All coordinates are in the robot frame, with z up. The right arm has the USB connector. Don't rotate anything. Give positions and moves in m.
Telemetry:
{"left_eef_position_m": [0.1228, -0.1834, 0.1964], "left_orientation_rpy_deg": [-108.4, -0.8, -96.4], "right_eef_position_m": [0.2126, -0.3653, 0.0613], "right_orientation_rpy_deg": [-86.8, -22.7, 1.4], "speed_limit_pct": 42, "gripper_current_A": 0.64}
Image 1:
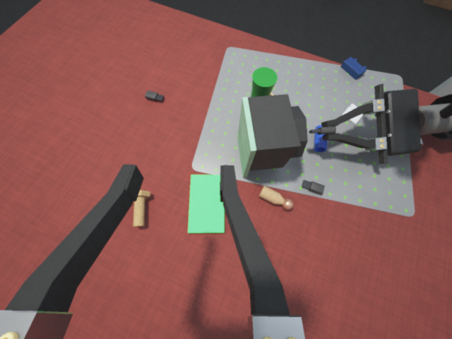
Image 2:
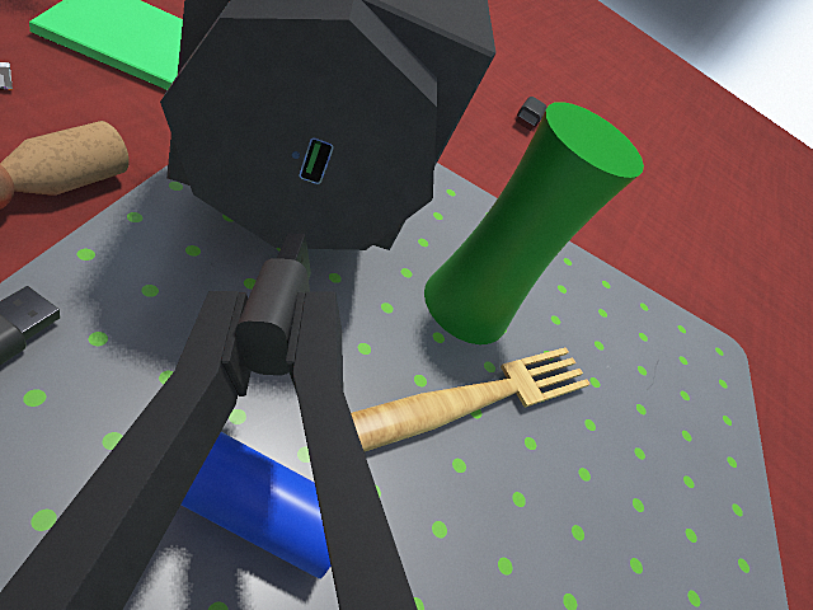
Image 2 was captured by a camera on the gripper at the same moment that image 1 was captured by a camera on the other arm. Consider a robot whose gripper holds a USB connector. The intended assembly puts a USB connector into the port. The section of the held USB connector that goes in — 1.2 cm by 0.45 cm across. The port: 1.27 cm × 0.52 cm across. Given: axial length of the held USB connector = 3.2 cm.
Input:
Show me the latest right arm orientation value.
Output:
[-86.8, -22.7, 1.4]
